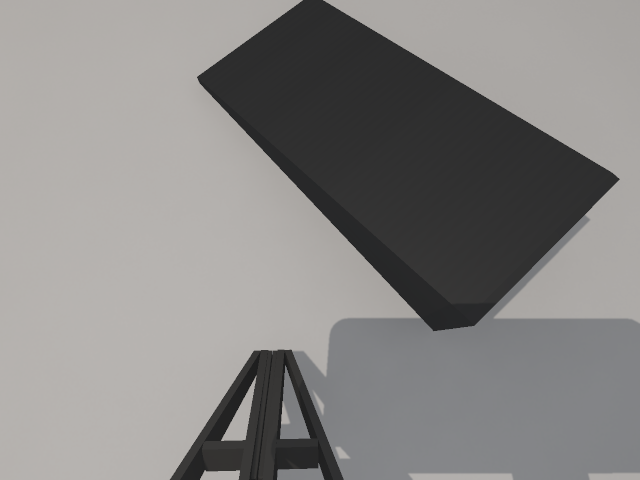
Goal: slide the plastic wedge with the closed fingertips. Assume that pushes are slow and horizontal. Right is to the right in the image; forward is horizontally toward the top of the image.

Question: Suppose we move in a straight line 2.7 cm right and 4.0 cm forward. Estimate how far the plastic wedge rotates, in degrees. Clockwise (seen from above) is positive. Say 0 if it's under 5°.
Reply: 0

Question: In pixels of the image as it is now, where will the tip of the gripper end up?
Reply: (380, 198)

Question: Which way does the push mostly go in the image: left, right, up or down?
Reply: up

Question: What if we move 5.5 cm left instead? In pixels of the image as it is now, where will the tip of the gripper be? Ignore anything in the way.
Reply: (41, 359)
